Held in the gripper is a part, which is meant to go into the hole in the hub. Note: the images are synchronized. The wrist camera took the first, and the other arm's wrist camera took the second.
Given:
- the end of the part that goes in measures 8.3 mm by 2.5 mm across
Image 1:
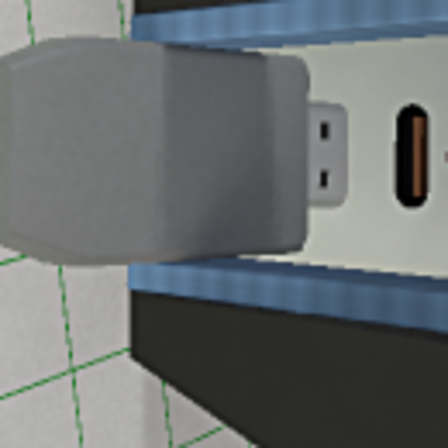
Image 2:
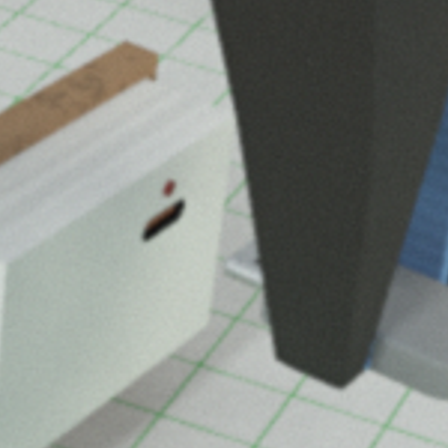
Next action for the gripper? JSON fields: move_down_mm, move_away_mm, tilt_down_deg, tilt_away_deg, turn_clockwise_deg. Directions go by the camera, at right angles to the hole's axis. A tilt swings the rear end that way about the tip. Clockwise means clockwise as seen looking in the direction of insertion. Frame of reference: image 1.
{"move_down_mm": 0.0, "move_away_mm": 0.0, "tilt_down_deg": 0, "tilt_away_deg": 0, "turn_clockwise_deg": 0}
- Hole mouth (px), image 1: [411, 156]
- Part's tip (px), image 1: [336, 155]
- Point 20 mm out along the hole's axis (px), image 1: [261, 154]
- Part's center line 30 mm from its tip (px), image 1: [55, 151]
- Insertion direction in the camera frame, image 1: [0.79, 0.02, 0.62]
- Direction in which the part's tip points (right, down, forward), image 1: [0.79, 0.02, 0.62]
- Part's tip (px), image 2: [241, 254]
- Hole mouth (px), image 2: [163, 220]
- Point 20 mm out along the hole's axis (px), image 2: [311, 284]
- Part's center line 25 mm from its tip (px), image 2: [432, 337]
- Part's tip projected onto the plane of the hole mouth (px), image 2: [163, 220]
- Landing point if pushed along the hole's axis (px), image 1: [411, 156]
